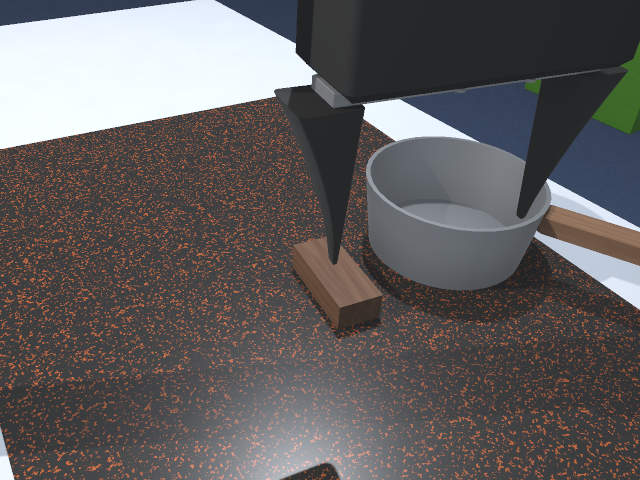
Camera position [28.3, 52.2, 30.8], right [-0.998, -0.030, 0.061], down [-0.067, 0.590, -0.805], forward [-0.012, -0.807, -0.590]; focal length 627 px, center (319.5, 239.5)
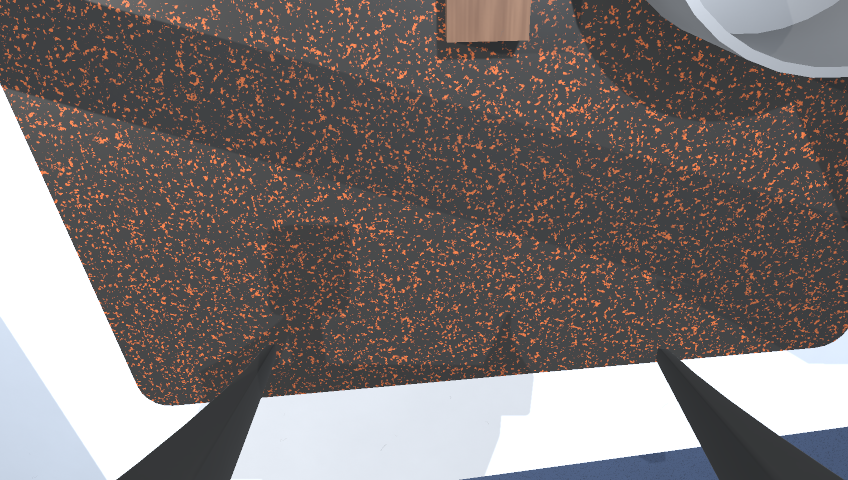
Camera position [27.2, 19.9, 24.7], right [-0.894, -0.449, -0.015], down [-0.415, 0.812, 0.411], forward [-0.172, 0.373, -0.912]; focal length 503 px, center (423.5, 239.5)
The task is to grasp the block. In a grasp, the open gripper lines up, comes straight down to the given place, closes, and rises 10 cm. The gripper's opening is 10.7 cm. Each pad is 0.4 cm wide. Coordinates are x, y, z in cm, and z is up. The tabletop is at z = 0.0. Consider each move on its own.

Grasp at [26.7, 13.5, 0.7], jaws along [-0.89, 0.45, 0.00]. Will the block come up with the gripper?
No

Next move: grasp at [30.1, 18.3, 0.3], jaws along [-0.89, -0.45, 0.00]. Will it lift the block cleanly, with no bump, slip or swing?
No
